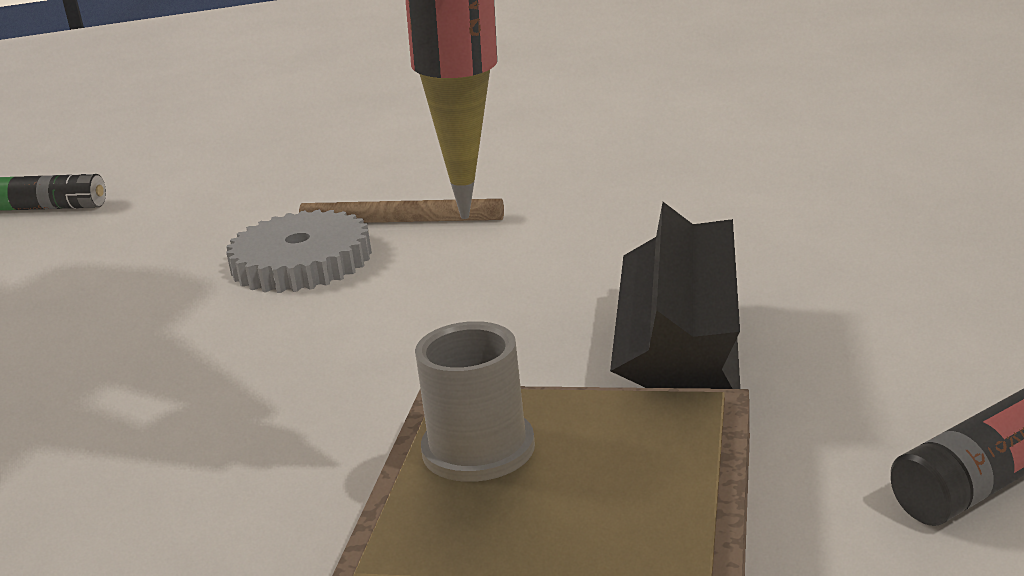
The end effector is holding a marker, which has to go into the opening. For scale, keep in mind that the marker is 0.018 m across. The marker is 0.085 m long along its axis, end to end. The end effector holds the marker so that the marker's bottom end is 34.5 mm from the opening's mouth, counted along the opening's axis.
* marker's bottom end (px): (464, 217)
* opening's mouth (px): (465, 345)
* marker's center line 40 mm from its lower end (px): (452, 44)
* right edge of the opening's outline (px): (504, 340)
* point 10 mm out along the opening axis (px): (460, 308)
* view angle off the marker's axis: 63.2 deg
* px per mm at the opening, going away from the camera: 2.0
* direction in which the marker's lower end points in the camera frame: [0.04, 0.86, 0.50]
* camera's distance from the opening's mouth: 30.3 cm
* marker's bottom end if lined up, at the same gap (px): (448, 212)
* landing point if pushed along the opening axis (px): (481, 351)

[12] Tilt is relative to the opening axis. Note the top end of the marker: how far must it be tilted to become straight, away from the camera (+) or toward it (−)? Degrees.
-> 4.0°

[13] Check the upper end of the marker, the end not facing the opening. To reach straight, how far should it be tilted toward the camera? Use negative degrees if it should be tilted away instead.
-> -4.0°

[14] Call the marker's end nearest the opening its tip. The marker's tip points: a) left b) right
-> a

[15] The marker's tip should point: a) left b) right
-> b

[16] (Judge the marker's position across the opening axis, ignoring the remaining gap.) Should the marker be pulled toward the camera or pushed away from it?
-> pushed
